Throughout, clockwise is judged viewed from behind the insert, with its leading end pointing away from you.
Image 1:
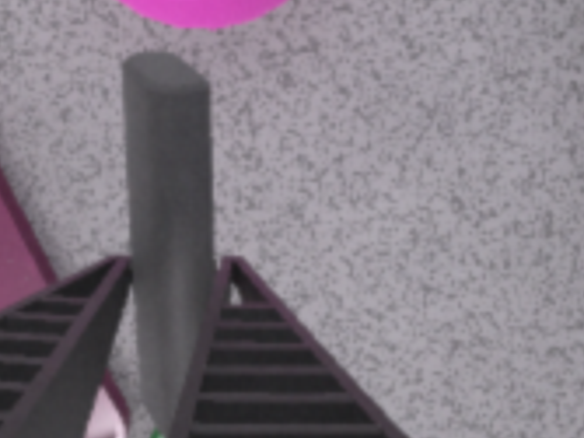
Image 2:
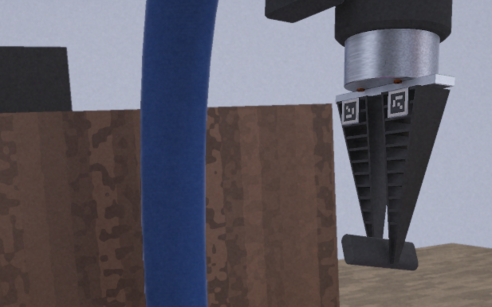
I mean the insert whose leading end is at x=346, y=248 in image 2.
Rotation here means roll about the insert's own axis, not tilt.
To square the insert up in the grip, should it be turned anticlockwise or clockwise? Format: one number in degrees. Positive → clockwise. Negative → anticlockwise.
-24
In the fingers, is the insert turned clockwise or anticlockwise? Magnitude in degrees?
Clockwise, 24°
